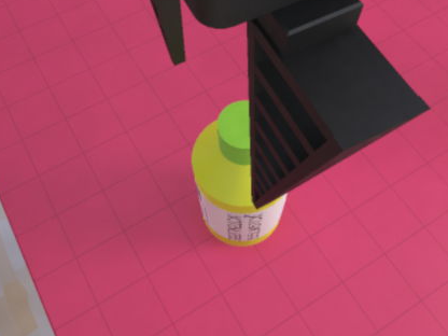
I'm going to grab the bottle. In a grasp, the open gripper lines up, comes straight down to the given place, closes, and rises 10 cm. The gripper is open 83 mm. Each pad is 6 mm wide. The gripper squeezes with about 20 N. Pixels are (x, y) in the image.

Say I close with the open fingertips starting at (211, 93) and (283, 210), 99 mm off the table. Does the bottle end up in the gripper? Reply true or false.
true
